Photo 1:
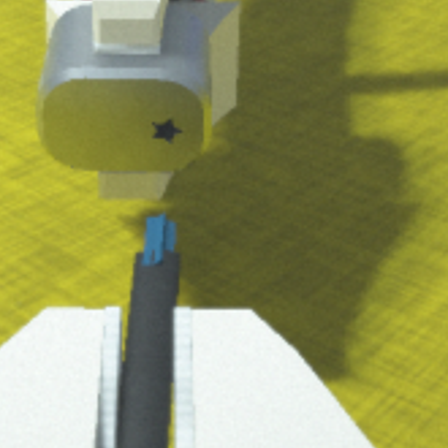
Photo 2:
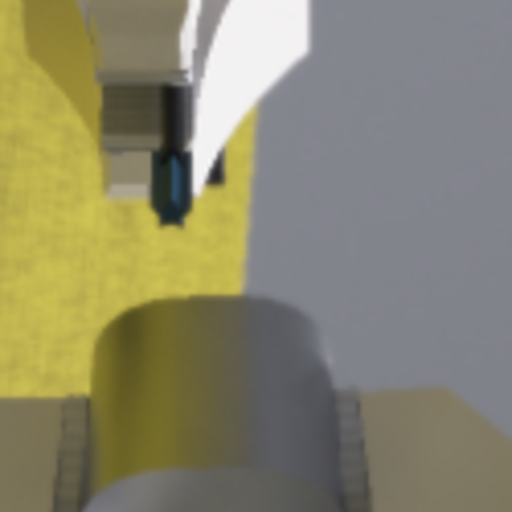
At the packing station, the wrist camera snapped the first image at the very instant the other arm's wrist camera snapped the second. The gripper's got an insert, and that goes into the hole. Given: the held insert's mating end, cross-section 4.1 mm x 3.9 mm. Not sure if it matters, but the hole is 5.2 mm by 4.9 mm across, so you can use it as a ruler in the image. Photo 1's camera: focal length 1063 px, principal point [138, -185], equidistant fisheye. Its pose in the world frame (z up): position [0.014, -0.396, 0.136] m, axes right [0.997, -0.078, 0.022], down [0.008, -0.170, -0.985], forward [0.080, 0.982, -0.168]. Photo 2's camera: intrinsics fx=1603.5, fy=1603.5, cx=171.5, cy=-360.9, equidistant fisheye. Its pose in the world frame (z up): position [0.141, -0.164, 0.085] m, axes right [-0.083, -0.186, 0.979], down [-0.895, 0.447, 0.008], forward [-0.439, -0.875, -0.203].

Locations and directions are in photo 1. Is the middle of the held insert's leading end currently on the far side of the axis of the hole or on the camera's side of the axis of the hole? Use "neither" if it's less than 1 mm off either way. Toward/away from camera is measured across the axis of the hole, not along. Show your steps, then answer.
Photo 1: tip at [160, 223], hole at [166, 131]
Photo 2: tip at [171, 215], hole at [202, 344]
Let g be the gap along the axis, d the offset away from photo 1's camera, and s the offset to the right in photo 1
s ≈ -0.3 mm
In photo 1 it looks 13.2 mm out along the axis: 0.6 g + 0.8 d = 13.2
In photo 2 it looks -2.9 mm across the axis (right is positive): -1.0 d - 0.05 s = -2.9
Solving: g = 18.1 mm, d = 2.9 mm
Answer: far side

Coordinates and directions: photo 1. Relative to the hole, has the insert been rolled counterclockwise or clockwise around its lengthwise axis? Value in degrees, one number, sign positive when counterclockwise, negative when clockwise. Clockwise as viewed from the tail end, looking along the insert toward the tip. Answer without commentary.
3

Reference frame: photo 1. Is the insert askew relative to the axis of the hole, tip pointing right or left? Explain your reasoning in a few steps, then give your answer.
Tip at [160, 223]
30 mm back along its center line: [146, 385]
If it were straight, that would be at [153, 385]
The difference has a component of 6.9 px left
At about 8.44 px/mm, that's 6.9 / 8.44 = 0.8 mm
Its tail end leans asin(0.8 / 30) = 2° that way, so its tip points right
Answer: right

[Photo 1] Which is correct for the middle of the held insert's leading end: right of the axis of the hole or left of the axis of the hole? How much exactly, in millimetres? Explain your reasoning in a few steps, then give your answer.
Tip at [160, 223], hole at [166, 131]
Gap along the axis ≈ 18.1 mm
Pushed straight in, it lands at [163, 145]
Its miss has a component of 2.1 px left
Scale that way ≈ 6.51 px/mm
Offset = 2.1 / 6.51 = 0.3 mm
Answer: 0.3 mm left
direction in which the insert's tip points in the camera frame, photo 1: [0.07, -0.35, 0.94]
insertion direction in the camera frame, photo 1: [0.04, -0.34, 0.94]
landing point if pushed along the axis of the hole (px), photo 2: [168, 348]
